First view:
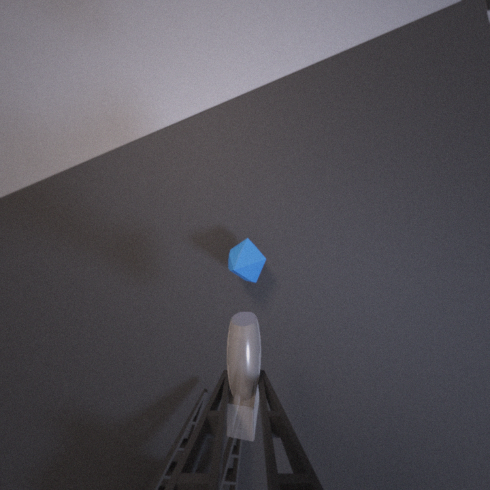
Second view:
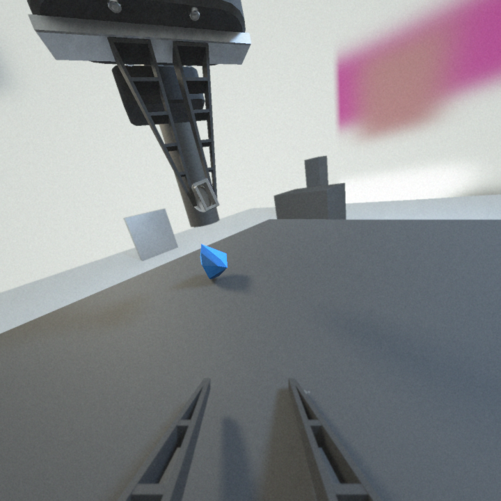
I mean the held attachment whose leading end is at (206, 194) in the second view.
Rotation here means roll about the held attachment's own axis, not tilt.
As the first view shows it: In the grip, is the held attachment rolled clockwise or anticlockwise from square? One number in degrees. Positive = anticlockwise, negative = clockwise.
-11
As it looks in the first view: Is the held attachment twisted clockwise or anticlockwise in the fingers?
Clockwise
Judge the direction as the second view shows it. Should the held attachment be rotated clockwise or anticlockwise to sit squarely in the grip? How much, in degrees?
Clockwise, 11°
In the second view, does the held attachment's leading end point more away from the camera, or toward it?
Toward
